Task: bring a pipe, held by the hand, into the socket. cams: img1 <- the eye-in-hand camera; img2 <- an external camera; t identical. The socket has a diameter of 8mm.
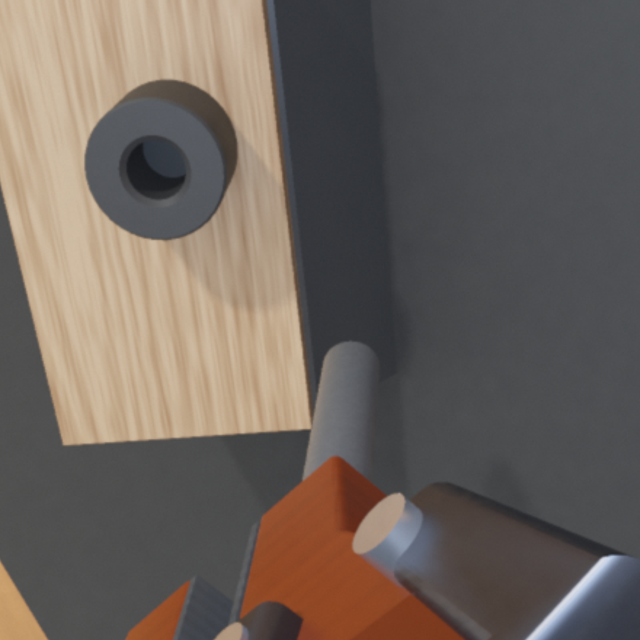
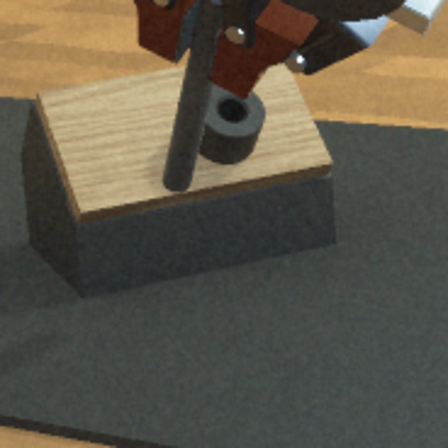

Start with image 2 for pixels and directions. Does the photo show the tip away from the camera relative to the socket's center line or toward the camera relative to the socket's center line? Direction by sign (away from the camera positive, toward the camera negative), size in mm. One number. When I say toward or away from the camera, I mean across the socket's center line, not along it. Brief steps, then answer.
Image 2: tip at [176, 180], socket at [232, 109]
Image 1: tip at [351, 367], socket at [155, 171]
Let g be the gap along the axis, d the offset away from image 2's camera, and s the offset to the right in image 2
s ≈ -8.1 mm
In image 2 it looks -22.5 mm out along the axis: 0.61 g + 0.79 d + 0.01 s = -22.5
In image 1 it looks 35.8 mm across the axis (right is positive): -0.99 d - 0.15 s = 35.8
Solving: g = 8.5 mm, d = -34.9 mm
Answer: -34.9
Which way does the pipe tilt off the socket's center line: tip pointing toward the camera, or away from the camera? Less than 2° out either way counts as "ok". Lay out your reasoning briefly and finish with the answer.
If it were straight, the pipe would be seen about 35° from end-on
It's seen about 36° from end-on
Its tail end leans 36 - 35 = 1° away from the camera, so its tip points toward the camera
Answer: ok
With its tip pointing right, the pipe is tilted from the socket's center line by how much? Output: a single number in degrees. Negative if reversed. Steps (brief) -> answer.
Tip at [176, 180]
50 mm back along its center line: [203, 60]
If it were straight, that would be at [213, 66]
The difference has a component of 10.9 px left
At about 4.18 px/mm, that's 10.9 / 4.18 = 2.6 mm
Its tail end leans asin(2.6 / 50) = 3° that way, so its tip points right
Answer: 3
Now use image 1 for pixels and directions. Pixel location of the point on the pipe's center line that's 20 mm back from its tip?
[342, 442]
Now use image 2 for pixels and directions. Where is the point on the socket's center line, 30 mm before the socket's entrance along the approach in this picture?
[254, 43]
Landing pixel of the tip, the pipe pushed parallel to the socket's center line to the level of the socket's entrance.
[170, 198]
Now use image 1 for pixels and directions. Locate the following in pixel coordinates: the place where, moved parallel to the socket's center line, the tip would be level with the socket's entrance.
[352, 342]
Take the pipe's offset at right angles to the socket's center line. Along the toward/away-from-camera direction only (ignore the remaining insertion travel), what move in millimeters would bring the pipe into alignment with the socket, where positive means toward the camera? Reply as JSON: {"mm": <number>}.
{"mm": 15.2}
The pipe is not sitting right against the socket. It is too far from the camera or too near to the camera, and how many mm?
Too far from the camera, by 15.2 mm.
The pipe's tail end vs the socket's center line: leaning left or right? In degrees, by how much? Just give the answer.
left, 2°
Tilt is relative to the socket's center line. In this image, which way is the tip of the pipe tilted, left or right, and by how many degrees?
Right, 2 degrees
